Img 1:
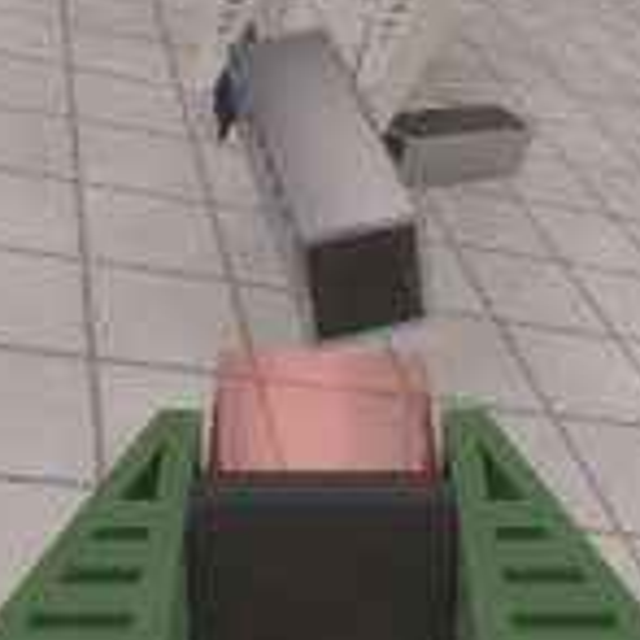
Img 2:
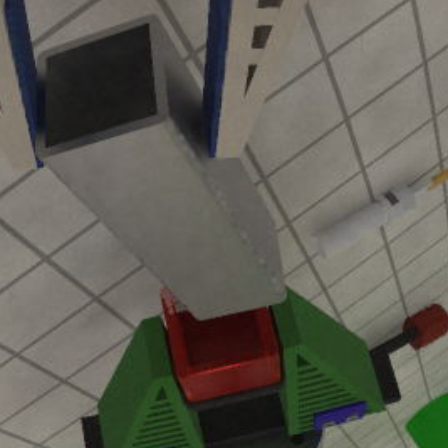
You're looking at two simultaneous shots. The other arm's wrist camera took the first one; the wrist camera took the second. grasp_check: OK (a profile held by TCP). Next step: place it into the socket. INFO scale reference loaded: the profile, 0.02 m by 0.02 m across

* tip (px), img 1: (365, 283)
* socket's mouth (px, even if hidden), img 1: (322, 432)
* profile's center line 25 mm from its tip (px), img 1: (328, 195)
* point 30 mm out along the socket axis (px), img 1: (322, 287)
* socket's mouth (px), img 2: (217, 319)
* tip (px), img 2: (235, 268)
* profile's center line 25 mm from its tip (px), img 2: (197, 217)
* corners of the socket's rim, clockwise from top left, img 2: (169, 292), (248, 273), (268, 348), (185, 367)
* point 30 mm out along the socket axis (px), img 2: (204, 266)
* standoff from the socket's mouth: 28.8 mm
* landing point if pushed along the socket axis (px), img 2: (244, 319)
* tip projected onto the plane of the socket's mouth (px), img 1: (373, 422)

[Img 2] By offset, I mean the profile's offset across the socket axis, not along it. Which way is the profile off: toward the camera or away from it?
Toward the camera, 1.3 mm.

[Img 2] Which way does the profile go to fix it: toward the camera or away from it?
Away from the camera, 1.3 mm.

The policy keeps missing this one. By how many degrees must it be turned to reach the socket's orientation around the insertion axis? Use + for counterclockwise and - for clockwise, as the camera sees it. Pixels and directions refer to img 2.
6°

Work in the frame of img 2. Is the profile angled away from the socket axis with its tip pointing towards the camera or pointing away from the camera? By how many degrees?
0 deg

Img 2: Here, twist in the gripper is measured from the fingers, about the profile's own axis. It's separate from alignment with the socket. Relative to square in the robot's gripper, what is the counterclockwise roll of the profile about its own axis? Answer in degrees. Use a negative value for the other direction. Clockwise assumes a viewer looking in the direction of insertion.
0

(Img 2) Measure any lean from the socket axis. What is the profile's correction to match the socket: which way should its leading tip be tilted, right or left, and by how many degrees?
Left, 12 degrees

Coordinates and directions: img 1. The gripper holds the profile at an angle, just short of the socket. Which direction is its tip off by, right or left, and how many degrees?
Right, 12 degrees

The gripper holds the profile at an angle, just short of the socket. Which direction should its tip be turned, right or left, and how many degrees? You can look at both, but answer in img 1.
Left, 12 degrees

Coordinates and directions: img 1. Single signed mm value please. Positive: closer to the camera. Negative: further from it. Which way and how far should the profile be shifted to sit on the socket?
-1.3

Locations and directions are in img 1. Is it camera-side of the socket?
Yes.
